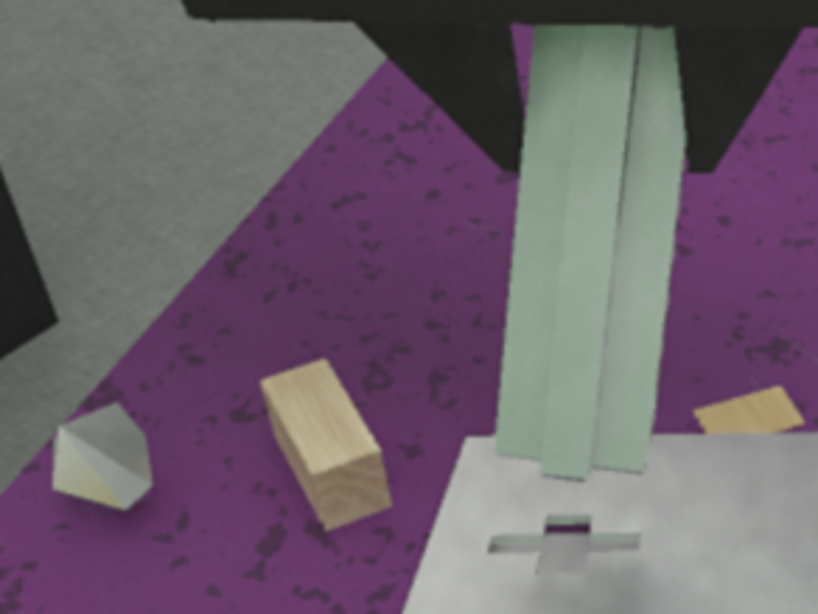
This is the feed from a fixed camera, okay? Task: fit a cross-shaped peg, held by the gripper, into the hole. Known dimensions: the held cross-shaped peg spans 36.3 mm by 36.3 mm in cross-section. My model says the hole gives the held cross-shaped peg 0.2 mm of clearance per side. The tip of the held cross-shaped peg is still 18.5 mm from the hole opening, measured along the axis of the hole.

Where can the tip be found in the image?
(572, 461)

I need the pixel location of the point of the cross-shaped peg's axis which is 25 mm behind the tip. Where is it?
(583, 361)

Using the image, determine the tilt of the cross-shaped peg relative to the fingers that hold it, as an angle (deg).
46

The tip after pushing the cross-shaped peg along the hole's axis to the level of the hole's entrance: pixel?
(575, 531)

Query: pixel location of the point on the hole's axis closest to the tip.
(561, 471)

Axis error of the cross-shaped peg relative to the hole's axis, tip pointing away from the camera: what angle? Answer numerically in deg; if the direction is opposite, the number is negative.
-4

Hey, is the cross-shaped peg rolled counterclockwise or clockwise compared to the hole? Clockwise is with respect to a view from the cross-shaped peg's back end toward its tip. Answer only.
clockwise

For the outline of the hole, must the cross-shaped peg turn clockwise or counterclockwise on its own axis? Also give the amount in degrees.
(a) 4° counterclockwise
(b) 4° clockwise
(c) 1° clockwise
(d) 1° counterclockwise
a

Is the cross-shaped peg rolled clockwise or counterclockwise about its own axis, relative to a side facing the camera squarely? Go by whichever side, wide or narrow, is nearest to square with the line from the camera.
clockwise

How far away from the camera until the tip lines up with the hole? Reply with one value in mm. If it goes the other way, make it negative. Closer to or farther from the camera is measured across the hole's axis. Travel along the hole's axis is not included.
-7

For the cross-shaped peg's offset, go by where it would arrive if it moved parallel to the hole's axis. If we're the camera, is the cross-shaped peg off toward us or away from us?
away from us

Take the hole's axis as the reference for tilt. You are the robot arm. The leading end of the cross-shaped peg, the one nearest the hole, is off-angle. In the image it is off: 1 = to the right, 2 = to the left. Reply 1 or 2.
2

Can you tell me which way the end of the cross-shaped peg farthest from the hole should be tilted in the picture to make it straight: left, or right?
Left
